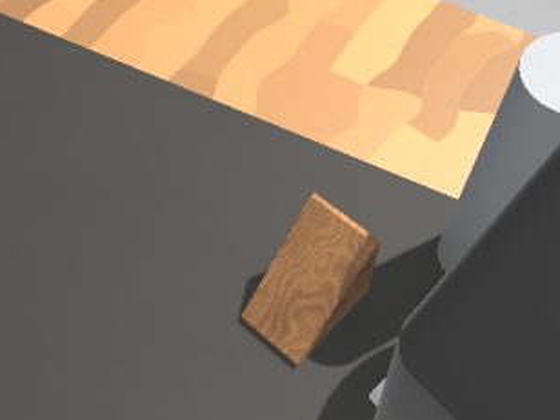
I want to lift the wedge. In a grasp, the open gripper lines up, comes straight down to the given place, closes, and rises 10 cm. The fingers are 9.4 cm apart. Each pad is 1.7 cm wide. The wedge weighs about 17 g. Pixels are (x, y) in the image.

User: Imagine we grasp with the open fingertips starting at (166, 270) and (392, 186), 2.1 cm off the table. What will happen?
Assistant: It slips out as the fingers close.
